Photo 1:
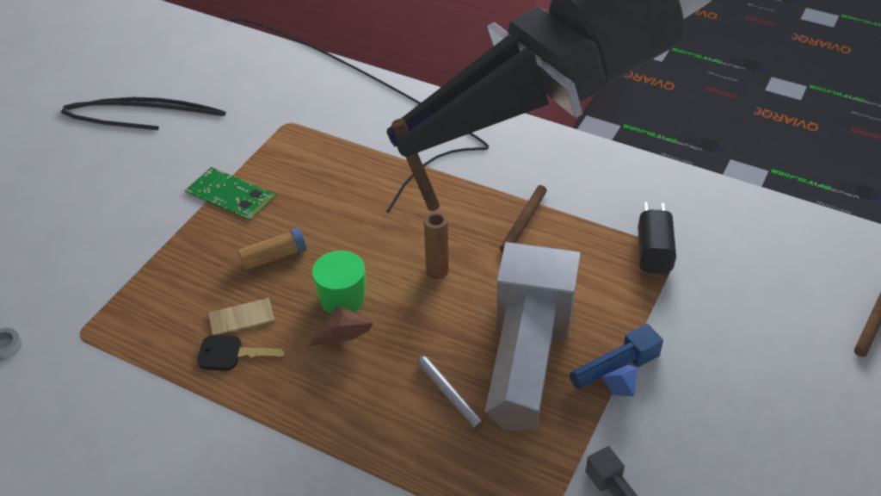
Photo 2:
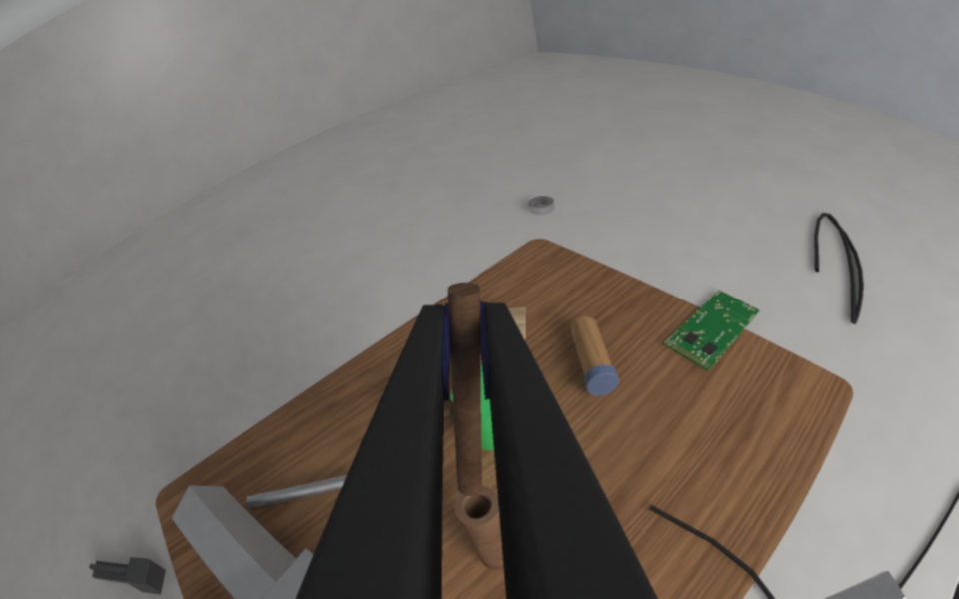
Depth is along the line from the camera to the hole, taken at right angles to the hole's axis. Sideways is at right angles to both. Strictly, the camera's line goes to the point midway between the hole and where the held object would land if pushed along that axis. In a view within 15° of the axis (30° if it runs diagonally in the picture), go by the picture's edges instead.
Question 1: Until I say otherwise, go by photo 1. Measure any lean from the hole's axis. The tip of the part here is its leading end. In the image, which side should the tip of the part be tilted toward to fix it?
Left

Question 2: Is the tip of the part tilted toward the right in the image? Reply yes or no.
yes

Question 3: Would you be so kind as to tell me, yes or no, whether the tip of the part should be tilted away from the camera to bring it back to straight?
Yes

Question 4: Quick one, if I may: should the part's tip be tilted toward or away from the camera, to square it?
Away

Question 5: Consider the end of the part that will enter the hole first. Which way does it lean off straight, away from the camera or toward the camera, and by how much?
Toward the camera, 4°

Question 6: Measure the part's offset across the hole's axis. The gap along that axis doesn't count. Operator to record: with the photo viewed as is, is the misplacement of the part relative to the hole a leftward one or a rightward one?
Leftward
